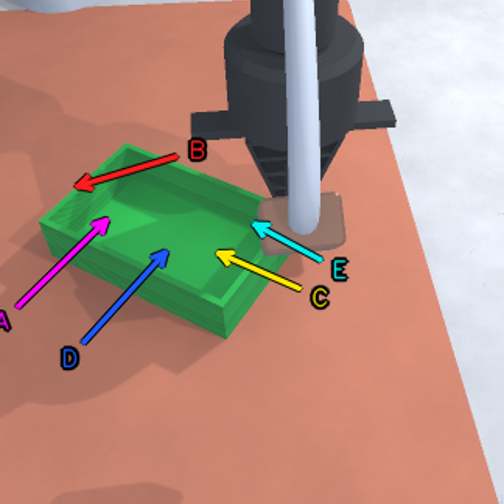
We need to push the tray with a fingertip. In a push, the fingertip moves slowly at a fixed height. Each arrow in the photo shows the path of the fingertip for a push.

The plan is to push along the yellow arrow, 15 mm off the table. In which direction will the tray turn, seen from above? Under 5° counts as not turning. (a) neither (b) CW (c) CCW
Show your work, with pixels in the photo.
The push goes from (299, 288) to (219, 253).
In the photo, it goes mostly left.
The center of mass is at (173, 238). Projected to the push's height, it's at (172, 233).
The push's line passes through the center of mass.
Pushing left, through the center of mass, slides it with almost no turn.
Answer: a
